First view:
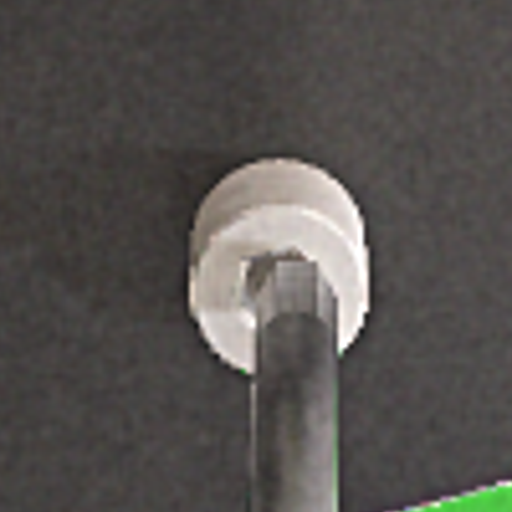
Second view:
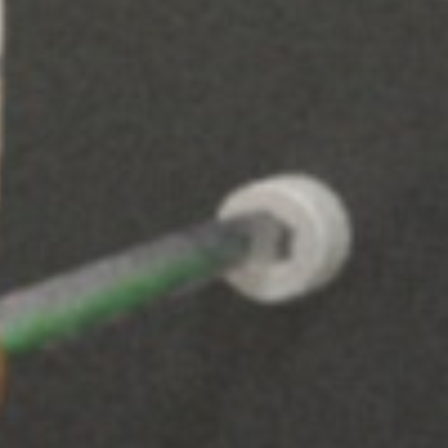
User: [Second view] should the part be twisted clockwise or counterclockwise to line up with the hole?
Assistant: counterclockwise
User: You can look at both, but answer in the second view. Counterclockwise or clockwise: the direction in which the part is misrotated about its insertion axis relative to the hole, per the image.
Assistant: clockwise
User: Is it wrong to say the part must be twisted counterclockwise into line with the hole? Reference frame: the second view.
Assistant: No
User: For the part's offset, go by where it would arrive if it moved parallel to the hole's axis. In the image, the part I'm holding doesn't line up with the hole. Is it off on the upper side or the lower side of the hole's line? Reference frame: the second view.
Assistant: upper
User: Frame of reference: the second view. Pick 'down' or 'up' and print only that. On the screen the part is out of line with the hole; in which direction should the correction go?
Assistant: down
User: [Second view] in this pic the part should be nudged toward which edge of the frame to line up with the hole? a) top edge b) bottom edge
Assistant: b
